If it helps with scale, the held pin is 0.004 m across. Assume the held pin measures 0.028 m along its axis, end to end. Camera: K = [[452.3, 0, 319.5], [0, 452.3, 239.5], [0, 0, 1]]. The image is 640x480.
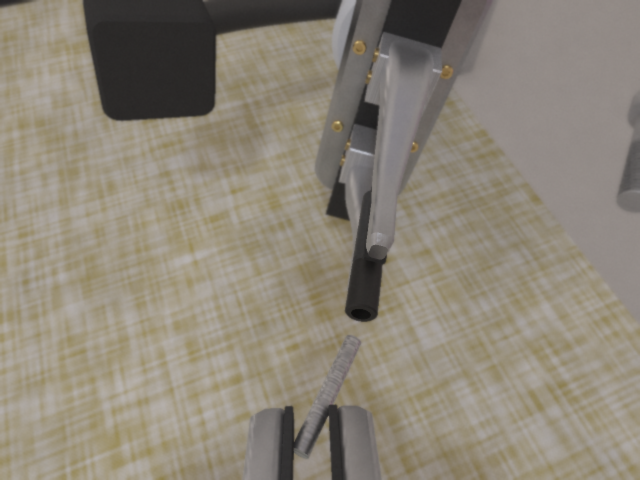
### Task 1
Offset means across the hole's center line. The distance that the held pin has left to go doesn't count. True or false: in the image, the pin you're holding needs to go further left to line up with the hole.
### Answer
False
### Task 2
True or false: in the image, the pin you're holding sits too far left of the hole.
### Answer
True
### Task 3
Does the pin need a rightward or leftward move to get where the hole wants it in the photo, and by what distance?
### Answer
Rightward, 1 mm
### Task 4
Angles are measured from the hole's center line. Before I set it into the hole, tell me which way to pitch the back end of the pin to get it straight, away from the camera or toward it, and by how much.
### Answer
Away from the camera by 4°
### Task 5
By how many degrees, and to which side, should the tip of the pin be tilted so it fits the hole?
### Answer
15° to the left
